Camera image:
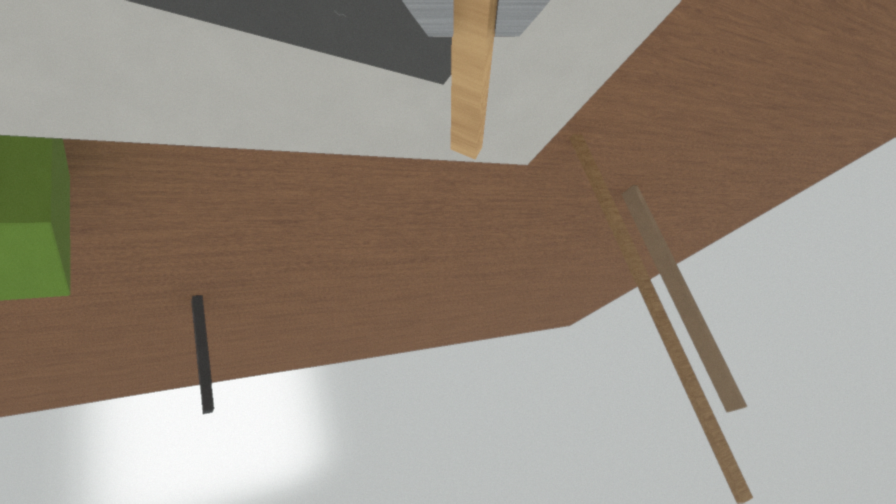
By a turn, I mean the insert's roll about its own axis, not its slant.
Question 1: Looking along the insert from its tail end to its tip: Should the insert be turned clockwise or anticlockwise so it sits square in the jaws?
Anticlockwise
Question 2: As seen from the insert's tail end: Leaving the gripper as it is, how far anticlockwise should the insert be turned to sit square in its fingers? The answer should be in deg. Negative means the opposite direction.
26
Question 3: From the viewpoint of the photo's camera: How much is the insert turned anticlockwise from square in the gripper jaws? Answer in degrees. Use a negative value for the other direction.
-26
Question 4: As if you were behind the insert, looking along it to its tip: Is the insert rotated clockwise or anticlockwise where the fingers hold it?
Clockwise
